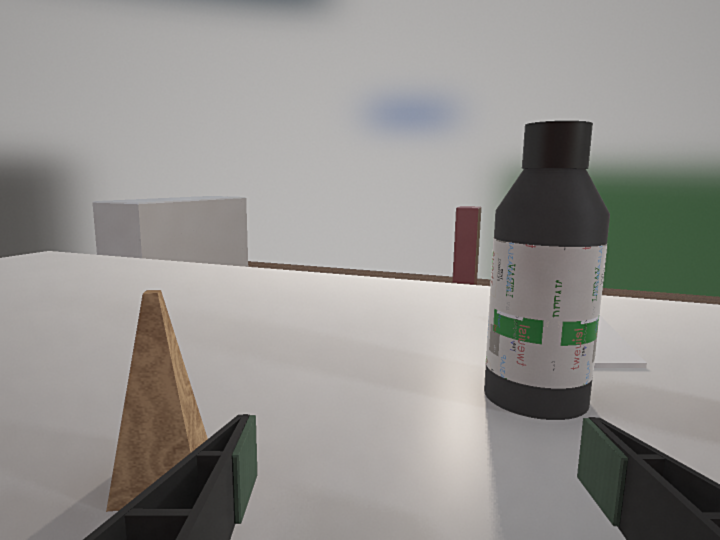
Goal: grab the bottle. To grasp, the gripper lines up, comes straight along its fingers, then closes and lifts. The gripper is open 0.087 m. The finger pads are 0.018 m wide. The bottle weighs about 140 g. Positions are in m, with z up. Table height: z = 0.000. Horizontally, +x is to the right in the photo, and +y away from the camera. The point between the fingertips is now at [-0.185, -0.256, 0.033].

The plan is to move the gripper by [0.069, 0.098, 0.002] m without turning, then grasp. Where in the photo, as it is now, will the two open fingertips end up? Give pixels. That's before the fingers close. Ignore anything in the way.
[448, 329] and [634, 331]

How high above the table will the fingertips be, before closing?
0.035 m

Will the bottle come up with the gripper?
Yes
